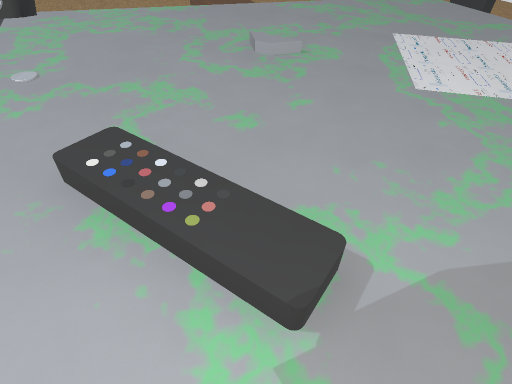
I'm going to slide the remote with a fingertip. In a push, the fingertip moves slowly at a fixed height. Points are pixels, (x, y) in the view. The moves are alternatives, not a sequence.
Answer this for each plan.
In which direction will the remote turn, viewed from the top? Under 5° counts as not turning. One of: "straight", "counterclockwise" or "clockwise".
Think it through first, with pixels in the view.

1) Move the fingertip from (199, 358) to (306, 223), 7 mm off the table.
Center of mass: (182, 204)
Looking along the push, its line passes 62 mm right of the center of mass.
Pushing on the right turns it counterclockwise.
Answer: counterclockwise

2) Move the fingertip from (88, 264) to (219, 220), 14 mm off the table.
Center of mass: (182, 204)
Looking along the push, its line passes 25 mm right of the center of mass.
Pushing on the right turns it counterclockwise.
Answer: counterclockwise

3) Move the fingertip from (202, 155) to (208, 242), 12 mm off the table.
Center of mass: (182, 204)
Looking along the push, its line passes 13 mm left of the center of mass.
Pushing on the left turns it clockwise.
Answer: clockwise

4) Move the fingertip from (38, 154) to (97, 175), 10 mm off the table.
Center of mass: (182, 204)
Looking along the push, its line passes 2 mm right of the center of mass.
That leaves almost no lever to turn it.
Answer: straight
